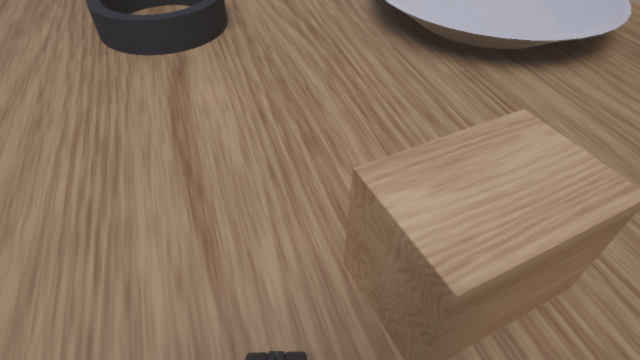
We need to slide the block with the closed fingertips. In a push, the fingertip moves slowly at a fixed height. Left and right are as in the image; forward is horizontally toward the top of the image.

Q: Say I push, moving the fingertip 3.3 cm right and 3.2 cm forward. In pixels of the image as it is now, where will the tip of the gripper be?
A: (372, 272)

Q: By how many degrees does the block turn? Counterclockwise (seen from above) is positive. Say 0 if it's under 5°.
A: -9

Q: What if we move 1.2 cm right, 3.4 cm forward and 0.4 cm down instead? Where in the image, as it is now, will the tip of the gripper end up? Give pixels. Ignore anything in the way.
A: (316, 272)

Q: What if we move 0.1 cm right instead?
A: (281, 359)
